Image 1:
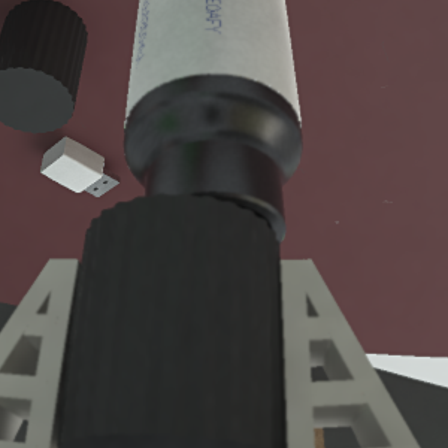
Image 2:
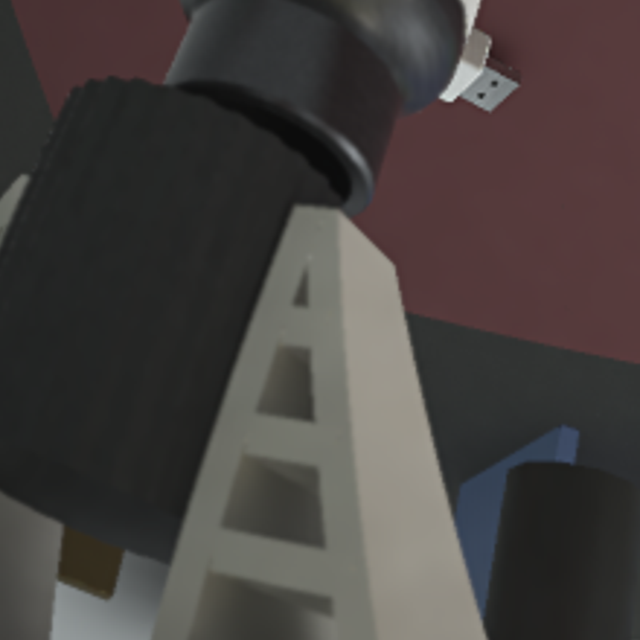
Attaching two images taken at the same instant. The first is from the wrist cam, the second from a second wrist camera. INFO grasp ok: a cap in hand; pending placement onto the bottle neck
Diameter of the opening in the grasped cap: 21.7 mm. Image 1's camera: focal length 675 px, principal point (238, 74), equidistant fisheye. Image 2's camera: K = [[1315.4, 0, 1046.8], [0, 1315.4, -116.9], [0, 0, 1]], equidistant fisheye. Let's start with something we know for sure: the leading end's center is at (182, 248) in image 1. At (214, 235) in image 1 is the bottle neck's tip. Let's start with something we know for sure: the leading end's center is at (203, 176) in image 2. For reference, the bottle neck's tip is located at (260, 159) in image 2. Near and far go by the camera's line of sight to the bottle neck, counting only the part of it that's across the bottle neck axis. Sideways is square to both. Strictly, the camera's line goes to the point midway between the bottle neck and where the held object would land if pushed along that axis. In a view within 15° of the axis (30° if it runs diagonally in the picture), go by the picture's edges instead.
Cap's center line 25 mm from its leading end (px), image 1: (173, 419)
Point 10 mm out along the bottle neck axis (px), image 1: (215, 297)
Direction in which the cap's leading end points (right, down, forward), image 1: [0.00, -0.70, 0.71]
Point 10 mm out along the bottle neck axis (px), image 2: (225, 260)
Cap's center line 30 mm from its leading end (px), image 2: (89, 502)
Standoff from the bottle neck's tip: 2.7 mm
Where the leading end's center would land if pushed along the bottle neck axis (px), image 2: (213, 150)
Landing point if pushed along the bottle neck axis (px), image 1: (182, 232)
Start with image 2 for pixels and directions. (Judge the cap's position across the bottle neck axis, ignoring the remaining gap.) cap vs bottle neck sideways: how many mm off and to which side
4.1 mm, left
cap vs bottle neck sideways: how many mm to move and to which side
4.1 mm, right
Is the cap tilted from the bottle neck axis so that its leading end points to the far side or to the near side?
Near side
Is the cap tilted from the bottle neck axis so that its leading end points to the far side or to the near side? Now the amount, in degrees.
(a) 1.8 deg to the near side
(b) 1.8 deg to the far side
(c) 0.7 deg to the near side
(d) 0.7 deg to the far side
a
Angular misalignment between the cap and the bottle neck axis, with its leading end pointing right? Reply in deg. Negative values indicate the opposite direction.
1.0
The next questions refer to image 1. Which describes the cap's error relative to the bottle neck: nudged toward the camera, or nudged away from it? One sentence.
It's nudged toward the camera.
